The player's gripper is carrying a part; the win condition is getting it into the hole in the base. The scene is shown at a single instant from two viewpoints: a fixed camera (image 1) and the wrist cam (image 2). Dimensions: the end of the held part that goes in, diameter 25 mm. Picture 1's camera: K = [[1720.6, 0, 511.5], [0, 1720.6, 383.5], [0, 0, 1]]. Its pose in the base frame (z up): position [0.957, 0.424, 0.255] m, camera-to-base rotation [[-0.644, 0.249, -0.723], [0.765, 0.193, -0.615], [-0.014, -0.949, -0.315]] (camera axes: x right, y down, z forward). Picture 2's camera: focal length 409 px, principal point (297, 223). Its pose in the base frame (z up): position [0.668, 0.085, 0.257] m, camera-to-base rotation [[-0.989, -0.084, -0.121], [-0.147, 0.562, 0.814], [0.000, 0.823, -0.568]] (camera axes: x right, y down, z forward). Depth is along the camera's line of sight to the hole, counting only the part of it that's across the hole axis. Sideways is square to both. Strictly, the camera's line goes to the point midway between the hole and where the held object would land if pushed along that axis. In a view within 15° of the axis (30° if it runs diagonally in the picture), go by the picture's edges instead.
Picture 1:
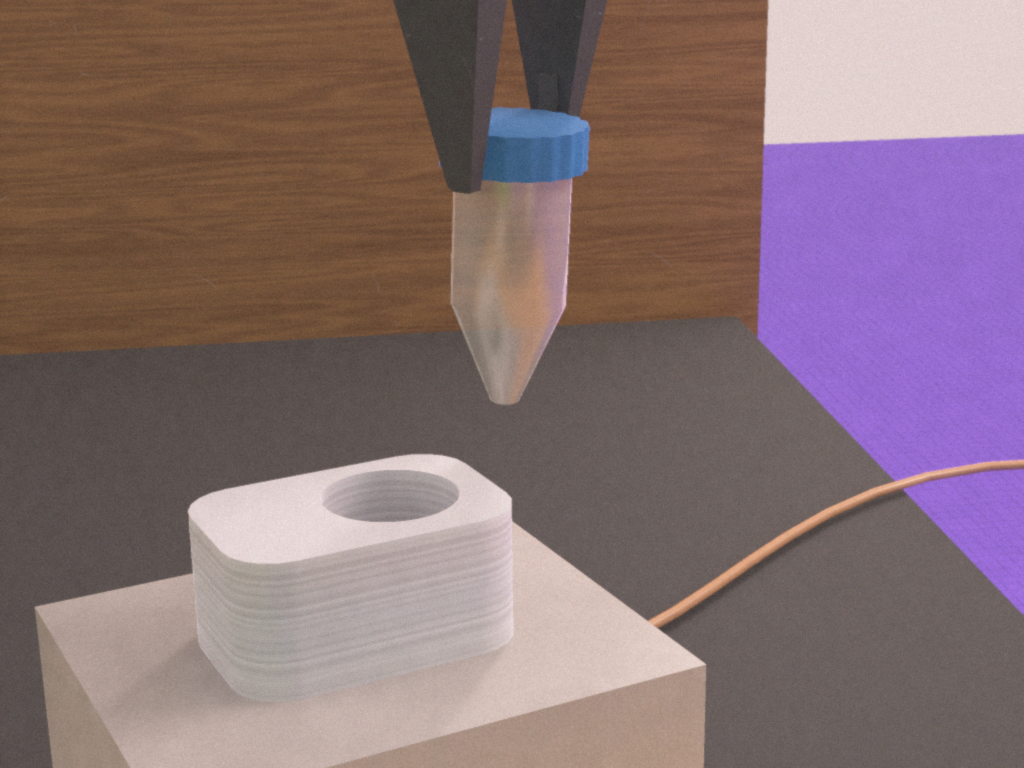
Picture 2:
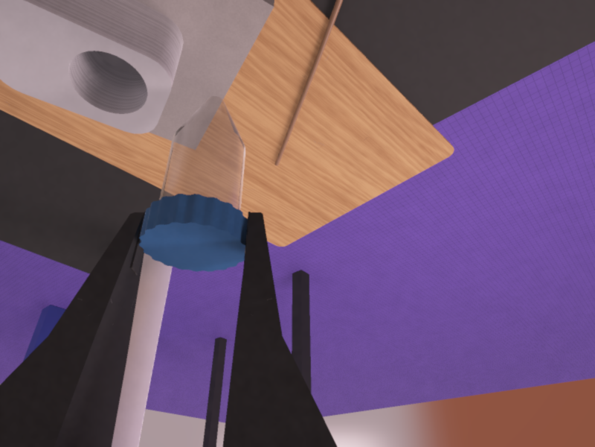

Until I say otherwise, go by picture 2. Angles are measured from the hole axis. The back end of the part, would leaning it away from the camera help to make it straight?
No
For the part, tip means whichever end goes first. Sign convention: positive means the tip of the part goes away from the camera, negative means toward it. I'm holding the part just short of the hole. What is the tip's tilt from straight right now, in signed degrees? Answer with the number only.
-3
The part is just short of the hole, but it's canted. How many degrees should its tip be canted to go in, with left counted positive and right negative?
-2°
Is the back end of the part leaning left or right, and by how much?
Right, 2°
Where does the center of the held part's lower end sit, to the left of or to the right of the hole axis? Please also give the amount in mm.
37.9 mm right
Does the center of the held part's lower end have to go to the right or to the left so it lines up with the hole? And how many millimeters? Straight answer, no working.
37.9 mm left
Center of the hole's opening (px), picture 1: (390, 494)
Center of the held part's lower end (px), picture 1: (504, 399)
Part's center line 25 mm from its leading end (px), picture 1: (508, 291)
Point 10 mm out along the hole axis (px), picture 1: (388, 449)
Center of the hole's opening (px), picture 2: (108, 84)
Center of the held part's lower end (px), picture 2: (216, 102)
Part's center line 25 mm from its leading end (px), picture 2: (208, 153)
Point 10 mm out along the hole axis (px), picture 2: (101, 101)
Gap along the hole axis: 8.4 mm
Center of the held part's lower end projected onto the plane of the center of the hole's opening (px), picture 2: (218, 88)
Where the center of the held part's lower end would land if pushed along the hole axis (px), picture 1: (505, 435)
